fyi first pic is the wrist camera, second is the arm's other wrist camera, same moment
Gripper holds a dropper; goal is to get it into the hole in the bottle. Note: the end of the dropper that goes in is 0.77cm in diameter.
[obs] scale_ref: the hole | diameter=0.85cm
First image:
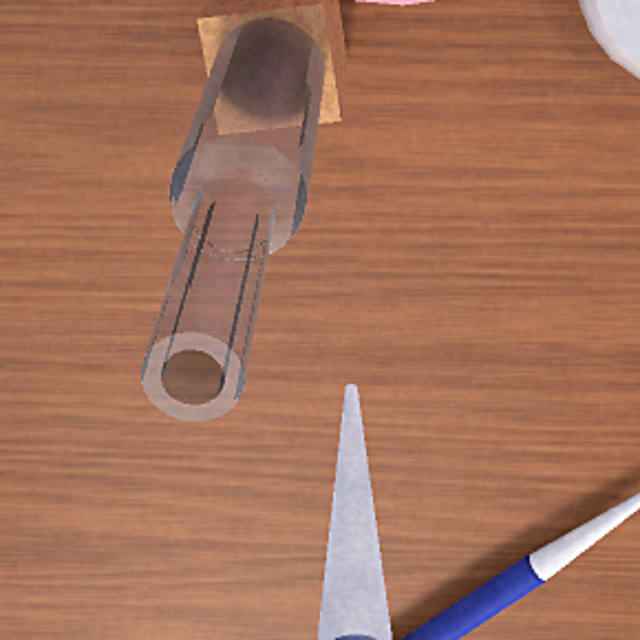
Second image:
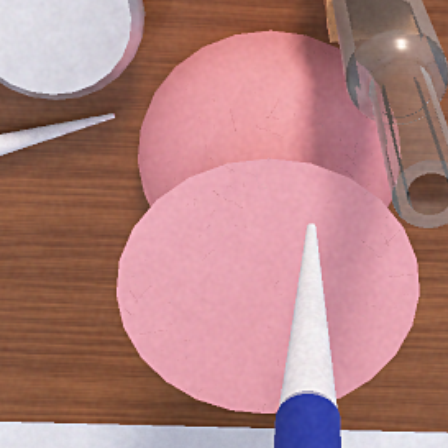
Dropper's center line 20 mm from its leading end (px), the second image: [310, 295]
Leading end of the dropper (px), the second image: [311, 227]
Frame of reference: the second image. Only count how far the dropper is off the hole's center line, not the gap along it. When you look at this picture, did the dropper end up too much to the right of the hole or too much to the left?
left
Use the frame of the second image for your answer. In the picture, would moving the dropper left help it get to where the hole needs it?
No
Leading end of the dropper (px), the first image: [351, 389]
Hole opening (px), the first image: [192, 377]
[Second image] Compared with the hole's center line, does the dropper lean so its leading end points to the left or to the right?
Right
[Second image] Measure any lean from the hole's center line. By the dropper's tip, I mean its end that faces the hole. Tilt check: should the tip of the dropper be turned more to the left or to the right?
left
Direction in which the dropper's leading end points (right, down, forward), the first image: [-0.03, -0.34, 0.94]
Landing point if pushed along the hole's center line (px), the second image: [309, 206]
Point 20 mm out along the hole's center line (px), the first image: [168, 472]
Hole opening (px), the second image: [430, 194]
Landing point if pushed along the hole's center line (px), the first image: [353, 358]
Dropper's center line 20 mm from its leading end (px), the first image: [352, 489]
